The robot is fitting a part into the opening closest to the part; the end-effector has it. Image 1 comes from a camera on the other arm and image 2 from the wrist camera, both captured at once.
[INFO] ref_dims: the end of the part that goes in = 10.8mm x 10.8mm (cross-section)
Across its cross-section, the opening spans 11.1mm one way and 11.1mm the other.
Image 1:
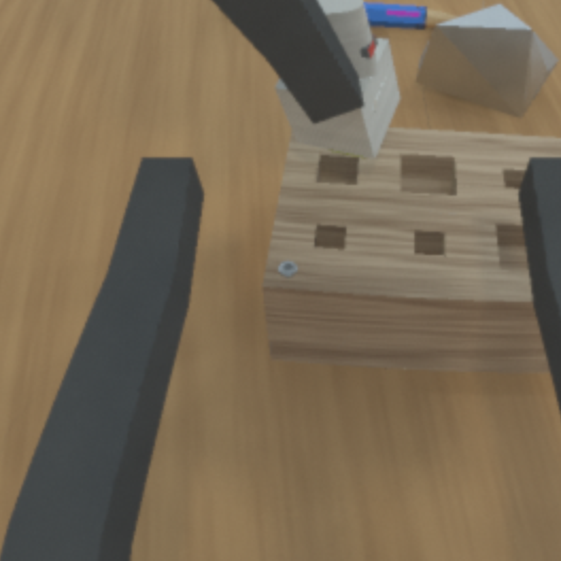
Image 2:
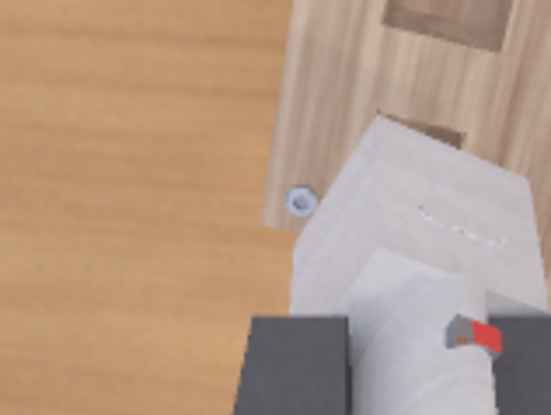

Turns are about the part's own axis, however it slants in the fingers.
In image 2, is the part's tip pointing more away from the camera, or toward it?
away

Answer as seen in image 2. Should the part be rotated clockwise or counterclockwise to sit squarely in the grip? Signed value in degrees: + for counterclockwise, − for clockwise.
28.9
